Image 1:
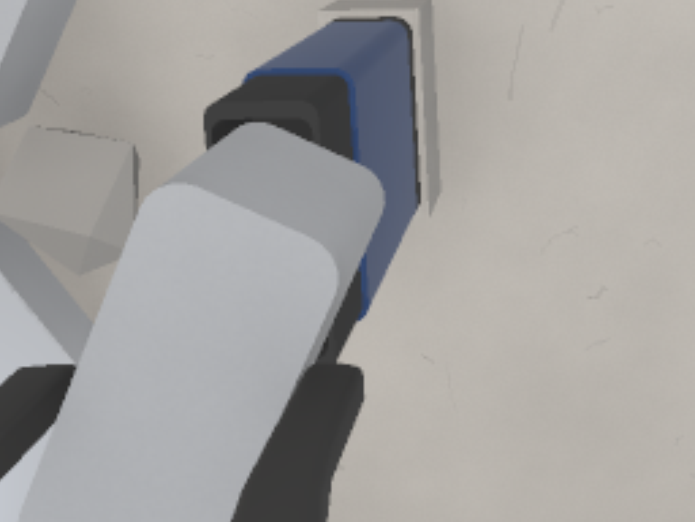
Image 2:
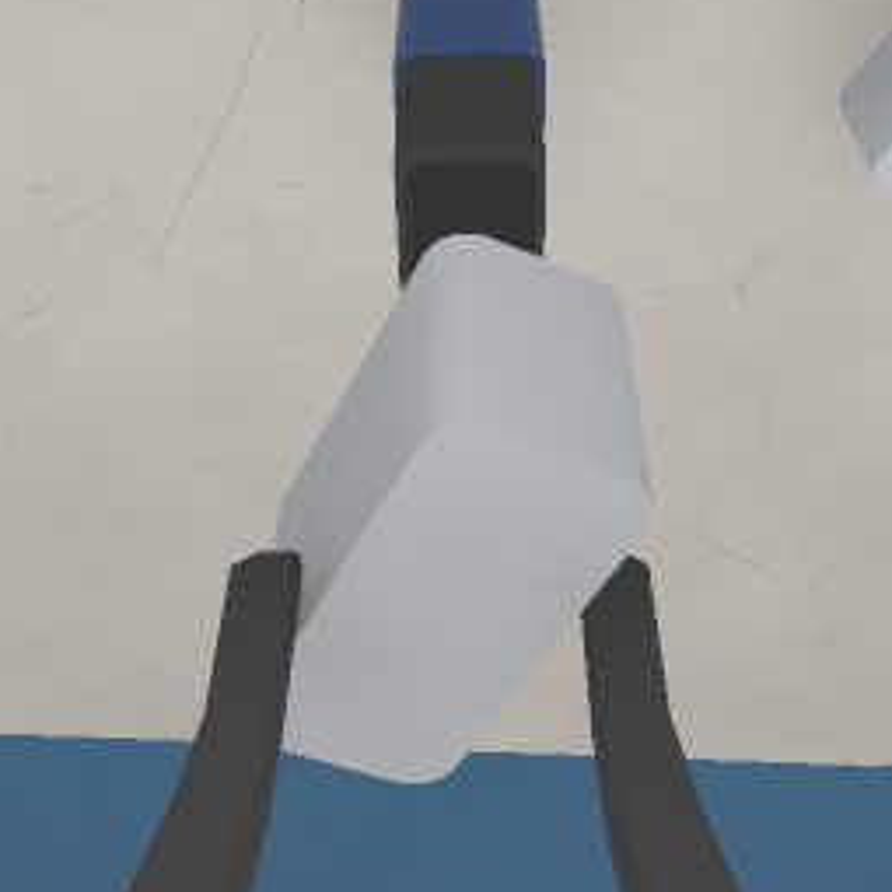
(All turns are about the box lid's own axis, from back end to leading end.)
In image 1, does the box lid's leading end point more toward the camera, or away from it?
Away
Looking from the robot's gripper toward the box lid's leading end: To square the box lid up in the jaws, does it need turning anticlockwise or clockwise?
Anticlockwise
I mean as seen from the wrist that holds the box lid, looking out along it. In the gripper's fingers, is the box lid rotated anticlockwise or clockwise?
Clockwise
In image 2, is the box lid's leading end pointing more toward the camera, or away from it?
Away
